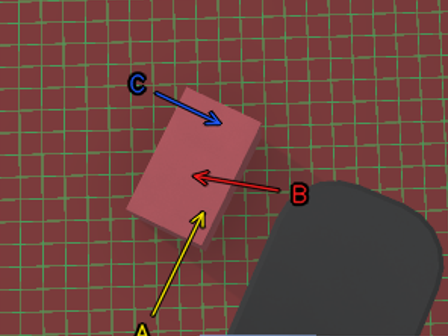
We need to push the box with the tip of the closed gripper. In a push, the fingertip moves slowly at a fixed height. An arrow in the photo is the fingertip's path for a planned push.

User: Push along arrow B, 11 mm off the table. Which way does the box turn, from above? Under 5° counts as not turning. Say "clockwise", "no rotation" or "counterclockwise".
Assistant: no rotation
